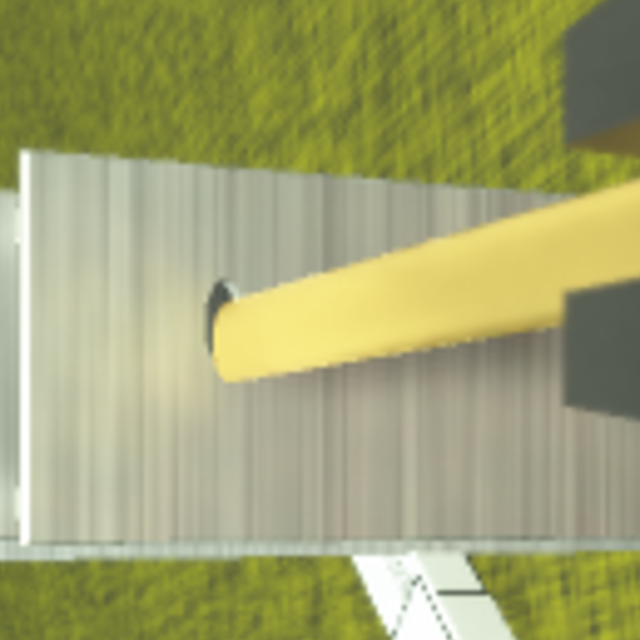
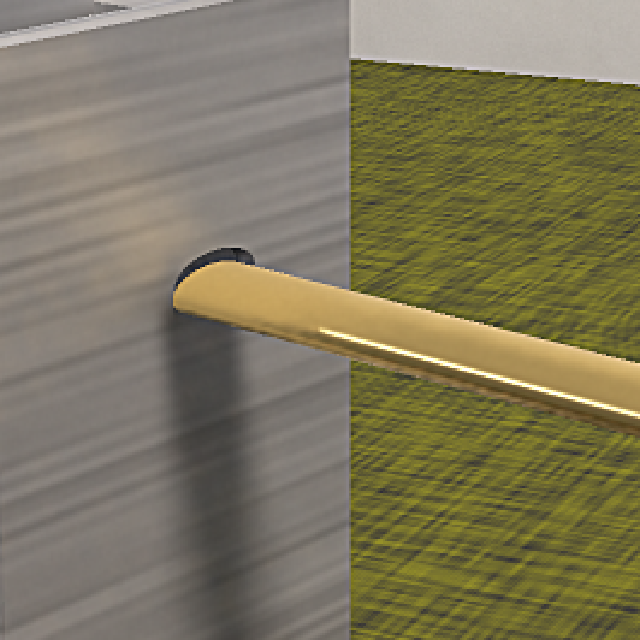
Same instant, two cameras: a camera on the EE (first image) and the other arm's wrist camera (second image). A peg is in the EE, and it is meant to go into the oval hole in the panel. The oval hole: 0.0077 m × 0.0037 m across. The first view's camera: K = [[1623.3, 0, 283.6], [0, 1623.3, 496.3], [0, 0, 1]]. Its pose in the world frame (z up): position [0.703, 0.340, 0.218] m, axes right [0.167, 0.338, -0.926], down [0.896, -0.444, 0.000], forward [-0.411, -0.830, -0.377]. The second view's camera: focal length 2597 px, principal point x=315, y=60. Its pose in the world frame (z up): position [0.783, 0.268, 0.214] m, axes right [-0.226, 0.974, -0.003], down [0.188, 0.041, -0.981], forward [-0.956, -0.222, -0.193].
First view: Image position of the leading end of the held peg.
x=229, y=342
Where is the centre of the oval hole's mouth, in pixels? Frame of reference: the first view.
x=224, y=324
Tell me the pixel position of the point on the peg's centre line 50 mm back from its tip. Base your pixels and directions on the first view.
x=538, y=269
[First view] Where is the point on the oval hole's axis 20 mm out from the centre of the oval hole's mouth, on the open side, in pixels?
x=313, y=298
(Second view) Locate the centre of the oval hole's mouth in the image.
x=215, y=278
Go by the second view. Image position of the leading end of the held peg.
x=211, y=287
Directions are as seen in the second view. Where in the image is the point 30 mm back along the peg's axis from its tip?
x=615, y=394
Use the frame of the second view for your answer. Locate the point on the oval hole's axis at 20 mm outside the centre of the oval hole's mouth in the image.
x=470, y=337
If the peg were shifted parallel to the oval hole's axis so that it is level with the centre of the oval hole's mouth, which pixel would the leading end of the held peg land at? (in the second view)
x=197, y=284
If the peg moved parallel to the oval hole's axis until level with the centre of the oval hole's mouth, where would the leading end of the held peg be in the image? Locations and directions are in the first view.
x=224, y=343
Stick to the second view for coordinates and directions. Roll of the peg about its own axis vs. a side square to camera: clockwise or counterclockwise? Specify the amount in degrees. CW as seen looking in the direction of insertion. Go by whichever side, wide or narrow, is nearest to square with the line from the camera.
counterclockwise, 22°
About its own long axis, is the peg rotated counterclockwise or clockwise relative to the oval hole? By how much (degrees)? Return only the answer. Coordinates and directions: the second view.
0°
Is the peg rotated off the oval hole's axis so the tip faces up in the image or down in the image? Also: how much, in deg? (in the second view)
up, 1°
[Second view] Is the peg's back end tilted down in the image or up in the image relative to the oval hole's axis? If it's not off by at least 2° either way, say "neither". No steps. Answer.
neither
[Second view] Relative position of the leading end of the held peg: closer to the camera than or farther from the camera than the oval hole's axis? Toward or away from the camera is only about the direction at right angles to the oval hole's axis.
closer
